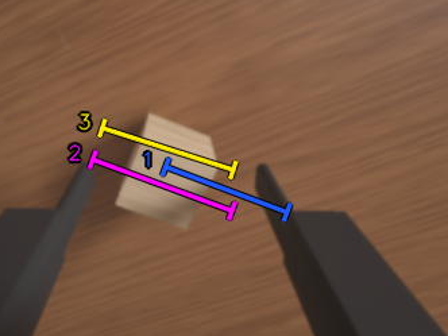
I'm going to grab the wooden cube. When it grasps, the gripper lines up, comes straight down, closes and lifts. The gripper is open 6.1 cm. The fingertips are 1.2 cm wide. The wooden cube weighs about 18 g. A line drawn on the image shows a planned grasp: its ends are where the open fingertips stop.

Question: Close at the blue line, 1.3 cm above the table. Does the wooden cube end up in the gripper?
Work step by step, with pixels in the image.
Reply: Open fingertips: (165, 166) and (286, 212)
Way in: a finger hits the wooden cube at (162, 173).
Answer: No
